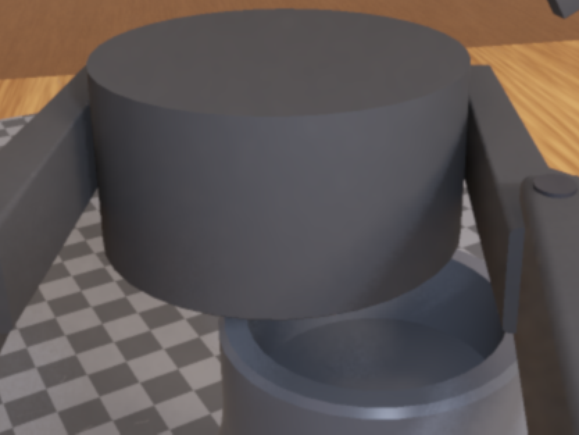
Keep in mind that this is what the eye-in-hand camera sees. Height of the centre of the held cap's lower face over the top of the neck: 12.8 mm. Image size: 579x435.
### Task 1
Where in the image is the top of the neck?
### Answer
(377, 307)

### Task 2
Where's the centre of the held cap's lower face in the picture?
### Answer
(284, 221)

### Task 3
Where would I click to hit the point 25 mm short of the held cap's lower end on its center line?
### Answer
(282, 62)

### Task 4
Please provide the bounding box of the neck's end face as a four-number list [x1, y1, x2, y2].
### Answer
[224, 235, 529, 407]

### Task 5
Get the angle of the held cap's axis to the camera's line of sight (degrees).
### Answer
63°

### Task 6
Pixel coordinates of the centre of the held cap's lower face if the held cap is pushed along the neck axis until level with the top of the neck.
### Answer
(287, 296)

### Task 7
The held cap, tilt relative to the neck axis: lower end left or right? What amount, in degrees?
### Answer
Left, 1°

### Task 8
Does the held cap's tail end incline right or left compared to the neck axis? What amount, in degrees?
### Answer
Right, 1°

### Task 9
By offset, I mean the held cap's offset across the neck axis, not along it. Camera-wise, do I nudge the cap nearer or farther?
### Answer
nearer

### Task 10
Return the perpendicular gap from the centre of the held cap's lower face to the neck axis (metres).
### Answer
0.014 m
